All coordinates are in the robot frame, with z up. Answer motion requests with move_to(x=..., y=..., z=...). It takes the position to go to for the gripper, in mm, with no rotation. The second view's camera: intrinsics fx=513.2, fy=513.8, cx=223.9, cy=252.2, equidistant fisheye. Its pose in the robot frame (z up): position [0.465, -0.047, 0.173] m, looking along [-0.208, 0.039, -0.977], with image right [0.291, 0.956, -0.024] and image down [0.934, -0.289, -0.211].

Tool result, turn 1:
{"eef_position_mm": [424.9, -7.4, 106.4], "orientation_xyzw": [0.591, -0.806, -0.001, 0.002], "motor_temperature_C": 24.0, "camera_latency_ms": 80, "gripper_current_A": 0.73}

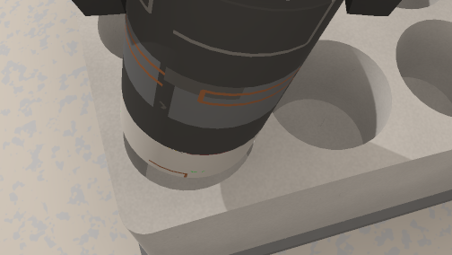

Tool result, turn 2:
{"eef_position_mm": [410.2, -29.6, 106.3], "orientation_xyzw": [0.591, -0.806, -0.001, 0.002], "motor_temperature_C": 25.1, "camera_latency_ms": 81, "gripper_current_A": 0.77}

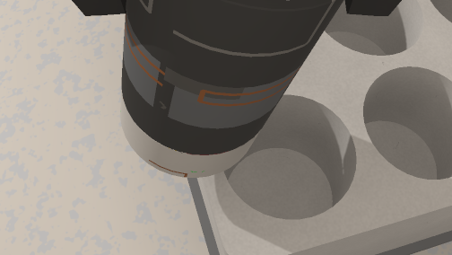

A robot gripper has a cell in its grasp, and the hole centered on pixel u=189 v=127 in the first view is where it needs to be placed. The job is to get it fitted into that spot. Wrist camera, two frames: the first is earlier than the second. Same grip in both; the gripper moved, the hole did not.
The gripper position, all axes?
[410.2, -29.6, 106.3]

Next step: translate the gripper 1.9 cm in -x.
move_to(x=391.2, y=-29.6, z=106.3)
